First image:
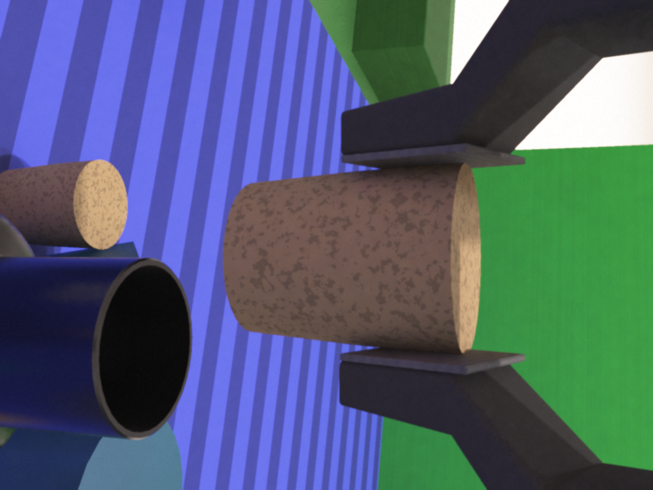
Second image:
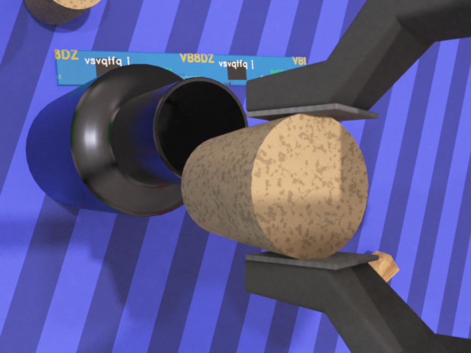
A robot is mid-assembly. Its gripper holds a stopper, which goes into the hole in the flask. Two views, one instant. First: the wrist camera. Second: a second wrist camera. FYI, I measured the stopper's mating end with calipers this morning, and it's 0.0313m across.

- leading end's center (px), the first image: [256, 257]
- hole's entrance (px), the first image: [149, 347]
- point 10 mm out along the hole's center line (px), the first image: [195, 350]
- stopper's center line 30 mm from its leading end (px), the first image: [412, 258]
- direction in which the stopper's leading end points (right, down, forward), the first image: [-0.95, 0.00, 0.32]
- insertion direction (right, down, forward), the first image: [-0.95, 0.00, 0.33]
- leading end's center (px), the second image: [225, 185]
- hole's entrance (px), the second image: [203, 130]
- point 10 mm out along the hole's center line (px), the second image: [219, 127]
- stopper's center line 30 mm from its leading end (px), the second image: [287, 185]
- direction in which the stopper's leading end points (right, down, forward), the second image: [-0.51, 0.01, 0.86]
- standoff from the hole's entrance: 20.8 mm
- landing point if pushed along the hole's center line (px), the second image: [193, 185]
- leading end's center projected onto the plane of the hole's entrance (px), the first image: [160, 256]
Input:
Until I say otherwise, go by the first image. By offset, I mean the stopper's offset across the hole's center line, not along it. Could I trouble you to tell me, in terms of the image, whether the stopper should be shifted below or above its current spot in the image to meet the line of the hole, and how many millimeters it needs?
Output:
Below, 17.8 mm
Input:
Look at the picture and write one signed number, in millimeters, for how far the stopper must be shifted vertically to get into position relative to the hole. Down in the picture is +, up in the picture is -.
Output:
+17.8 mm
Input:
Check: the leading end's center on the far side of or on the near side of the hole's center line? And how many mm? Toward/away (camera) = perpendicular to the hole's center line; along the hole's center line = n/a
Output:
far side, 2.5 mm
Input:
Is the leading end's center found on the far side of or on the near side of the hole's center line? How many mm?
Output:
far side, 2.5 mm
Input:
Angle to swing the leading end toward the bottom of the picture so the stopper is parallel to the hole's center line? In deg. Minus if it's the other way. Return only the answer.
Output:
0
